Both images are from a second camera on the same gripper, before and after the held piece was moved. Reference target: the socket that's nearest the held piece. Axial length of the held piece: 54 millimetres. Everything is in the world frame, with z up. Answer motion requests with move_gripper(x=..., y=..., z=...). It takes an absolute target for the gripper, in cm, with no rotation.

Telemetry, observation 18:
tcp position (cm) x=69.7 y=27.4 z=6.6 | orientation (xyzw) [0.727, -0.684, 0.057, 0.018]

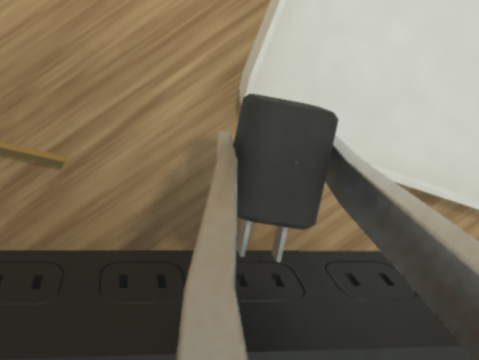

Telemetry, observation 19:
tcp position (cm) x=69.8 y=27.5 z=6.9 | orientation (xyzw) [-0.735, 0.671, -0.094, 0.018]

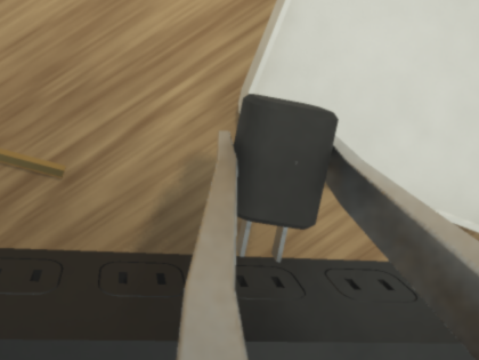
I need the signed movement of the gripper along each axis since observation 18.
x=0.1 y=0.1 z=0.3
